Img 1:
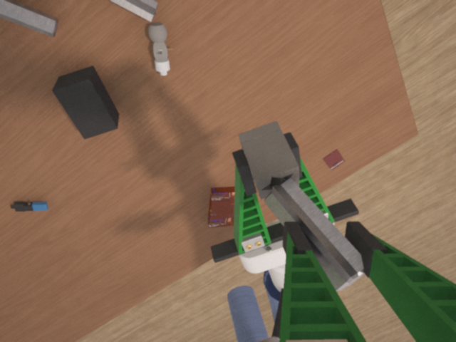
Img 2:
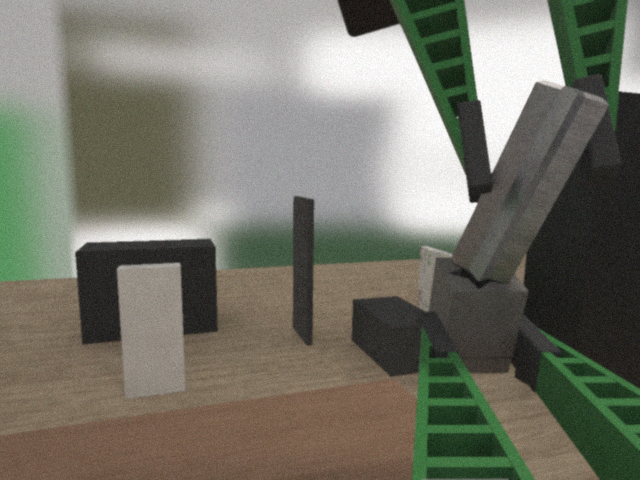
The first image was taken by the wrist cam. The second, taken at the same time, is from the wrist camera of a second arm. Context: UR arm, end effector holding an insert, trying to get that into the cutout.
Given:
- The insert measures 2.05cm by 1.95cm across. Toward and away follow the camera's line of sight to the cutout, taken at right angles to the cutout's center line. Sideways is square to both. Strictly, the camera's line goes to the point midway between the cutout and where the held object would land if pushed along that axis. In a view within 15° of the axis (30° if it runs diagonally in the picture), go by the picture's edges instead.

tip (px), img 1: [277, 189]
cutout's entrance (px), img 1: [278, 183]
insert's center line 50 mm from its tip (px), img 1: [337, 259]
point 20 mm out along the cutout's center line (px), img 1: [291, 213]
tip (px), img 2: [477, 271]
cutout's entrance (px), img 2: [479, 273]
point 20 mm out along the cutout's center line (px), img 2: [488, 220]
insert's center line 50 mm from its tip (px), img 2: [550, 130]
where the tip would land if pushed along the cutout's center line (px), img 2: [476, 276]
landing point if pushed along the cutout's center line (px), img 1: [276, 186]
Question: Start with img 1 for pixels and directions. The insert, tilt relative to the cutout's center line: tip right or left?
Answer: left
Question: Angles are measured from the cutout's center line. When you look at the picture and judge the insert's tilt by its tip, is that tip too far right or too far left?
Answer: The tip is too far left.
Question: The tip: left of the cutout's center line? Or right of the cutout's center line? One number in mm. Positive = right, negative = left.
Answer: -2.0
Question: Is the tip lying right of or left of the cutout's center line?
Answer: left
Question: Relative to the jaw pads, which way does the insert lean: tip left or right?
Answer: left
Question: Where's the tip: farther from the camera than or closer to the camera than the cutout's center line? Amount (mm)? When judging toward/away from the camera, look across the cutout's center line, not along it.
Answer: farther, 2.1 mm
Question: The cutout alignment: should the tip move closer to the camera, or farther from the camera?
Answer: closer
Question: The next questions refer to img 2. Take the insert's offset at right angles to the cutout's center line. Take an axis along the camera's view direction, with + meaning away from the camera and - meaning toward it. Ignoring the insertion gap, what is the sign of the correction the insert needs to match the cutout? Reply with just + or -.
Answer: +
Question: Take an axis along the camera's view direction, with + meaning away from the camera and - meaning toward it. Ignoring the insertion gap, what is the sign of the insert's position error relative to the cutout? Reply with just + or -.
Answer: -
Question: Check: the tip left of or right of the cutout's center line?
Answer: left
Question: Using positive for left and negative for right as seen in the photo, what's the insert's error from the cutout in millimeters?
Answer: +0.7 mm
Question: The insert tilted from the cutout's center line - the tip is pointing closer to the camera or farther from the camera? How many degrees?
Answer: closer, 7 deg
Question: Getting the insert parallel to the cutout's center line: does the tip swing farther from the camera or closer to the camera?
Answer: farther
